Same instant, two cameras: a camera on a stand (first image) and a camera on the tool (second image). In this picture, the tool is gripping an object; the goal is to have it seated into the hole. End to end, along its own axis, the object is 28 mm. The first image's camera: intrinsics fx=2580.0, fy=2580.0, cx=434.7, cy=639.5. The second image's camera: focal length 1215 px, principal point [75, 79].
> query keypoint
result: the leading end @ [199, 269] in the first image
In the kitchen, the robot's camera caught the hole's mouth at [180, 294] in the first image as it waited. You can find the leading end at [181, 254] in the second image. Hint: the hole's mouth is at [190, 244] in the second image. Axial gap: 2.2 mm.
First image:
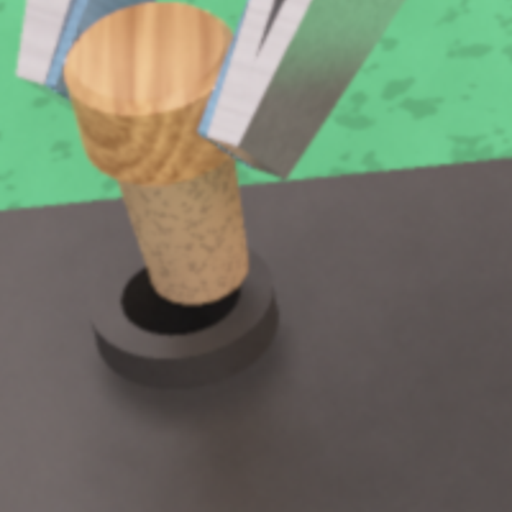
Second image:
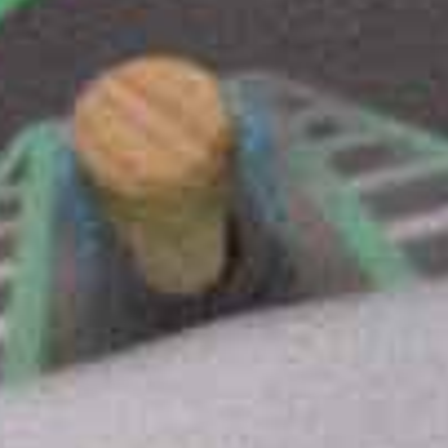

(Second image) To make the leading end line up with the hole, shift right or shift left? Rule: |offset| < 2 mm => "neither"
neither
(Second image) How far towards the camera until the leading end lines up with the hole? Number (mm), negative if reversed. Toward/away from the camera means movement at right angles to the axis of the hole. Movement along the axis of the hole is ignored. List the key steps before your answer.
The second image: leading end at [181, 254], hole at [190, 244]
The first image: leading end at [199, 269], hole at [180, 294]
Let g be the gap along the axis, d the offset away from the second image's camera, and s the offset to the right in the second image
s ≈ -1.3 mm
In the second image it looks -0.9 mm out along the axis: 0.46 g + 0.89 d + 0.01 s = -0.9
In the first image it looks 2.1 mm out along the axis: 0.76 g - 0.47 d + 0.44 s = 2.1
Solving: g = 2.2 mm, d = -2.1 mm
=> -2.1
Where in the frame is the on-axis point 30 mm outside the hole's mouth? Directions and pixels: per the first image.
[131, 51]
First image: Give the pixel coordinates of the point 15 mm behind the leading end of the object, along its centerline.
[172, 155]
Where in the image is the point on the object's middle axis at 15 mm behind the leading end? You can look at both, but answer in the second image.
[165, 186]
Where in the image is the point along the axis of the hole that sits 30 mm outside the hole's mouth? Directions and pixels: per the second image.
[158, 106]
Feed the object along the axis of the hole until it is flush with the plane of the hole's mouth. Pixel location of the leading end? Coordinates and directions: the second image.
[183, 263]
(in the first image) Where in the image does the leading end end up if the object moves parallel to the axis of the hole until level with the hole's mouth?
[203, 285]
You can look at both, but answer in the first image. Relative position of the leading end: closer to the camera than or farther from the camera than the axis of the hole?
farther
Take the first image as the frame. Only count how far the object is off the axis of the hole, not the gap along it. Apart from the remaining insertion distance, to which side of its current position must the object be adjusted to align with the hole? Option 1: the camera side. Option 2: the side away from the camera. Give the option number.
1
